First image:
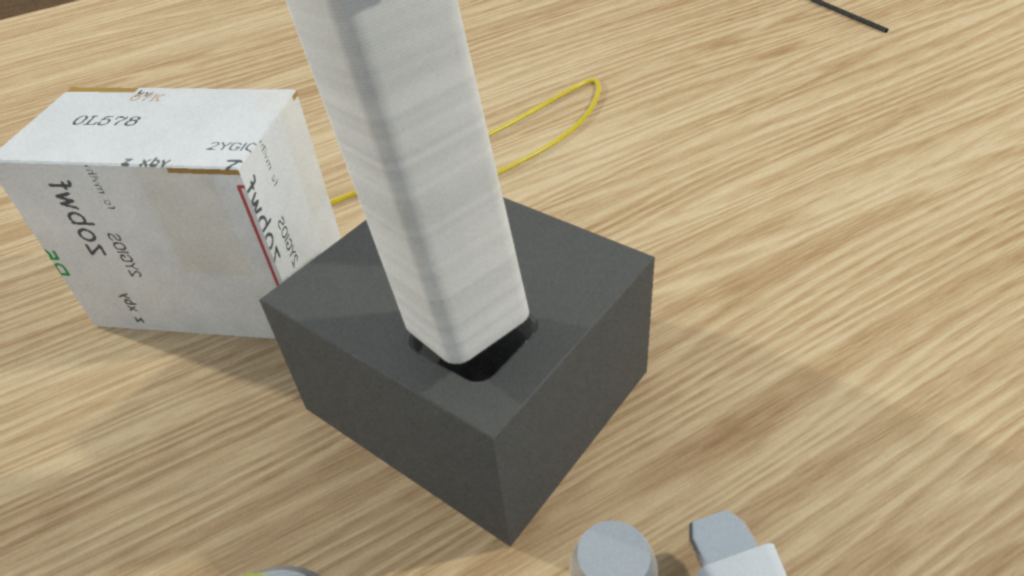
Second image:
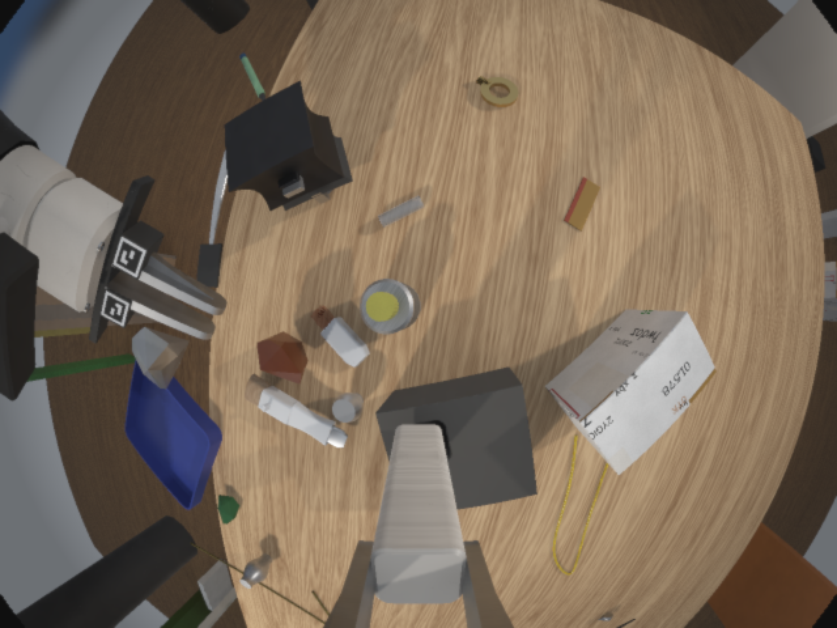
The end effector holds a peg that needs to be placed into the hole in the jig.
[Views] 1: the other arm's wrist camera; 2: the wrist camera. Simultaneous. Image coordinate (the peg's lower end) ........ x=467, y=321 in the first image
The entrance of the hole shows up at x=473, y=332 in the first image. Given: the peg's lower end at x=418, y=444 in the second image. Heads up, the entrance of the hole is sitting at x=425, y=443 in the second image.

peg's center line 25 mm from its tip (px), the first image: x=443, y=240
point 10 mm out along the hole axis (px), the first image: x=469, y=305
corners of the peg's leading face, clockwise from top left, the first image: x=406, y=326, x=476, y=281, x=530, y=317, x=457, y=367
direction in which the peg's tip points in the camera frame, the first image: [0.19, 0.77, 0.61]
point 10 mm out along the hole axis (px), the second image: x=423, y=451
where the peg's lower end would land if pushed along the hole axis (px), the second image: x=420, y=438
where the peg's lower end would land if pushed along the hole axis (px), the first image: x=471, y=344
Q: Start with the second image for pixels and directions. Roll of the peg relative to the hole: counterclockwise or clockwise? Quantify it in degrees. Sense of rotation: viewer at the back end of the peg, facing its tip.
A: 12.9° clockwise
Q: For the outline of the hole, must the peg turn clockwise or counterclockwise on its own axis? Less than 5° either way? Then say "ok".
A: counterclockwise
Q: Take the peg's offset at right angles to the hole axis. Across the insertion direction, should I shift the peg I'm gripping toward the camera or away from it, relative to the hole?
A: I should shift it away from the camera.
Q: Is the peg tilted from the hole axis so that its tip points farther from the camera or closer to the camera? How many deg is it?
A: 3.6° farther
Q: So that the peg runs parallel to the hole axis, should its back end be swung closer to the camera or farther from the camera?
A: farther
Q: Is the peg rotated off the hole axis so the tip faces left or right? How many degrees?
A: 7.3° left
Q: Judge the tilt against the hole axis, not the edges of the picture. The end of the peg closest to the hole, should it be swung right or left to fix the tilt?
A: It should be swung right.
